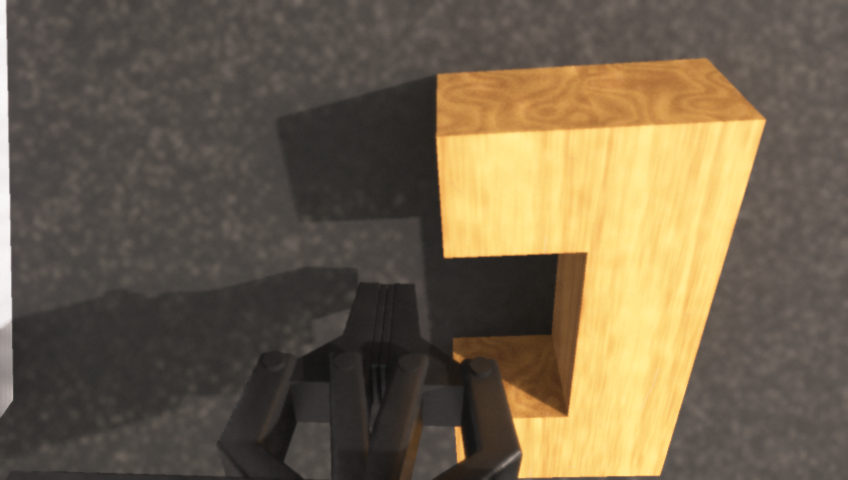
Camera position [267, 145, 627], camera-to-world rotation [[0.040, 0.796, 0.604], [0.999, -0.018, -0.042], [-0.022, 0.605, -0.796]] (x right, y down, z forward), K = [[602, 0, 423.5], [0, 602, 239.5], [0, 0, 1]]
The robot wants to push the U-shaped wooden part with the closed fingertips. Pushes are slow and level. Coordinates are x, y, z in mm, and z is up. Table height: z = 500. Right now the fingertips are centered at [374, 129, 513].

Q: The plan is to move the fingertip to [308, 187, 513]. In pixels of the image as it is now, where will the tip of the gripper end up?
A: [666, 41]

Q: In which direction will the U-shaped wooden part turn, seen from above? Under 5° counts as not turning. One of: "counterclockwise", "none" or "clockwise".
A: clockwise
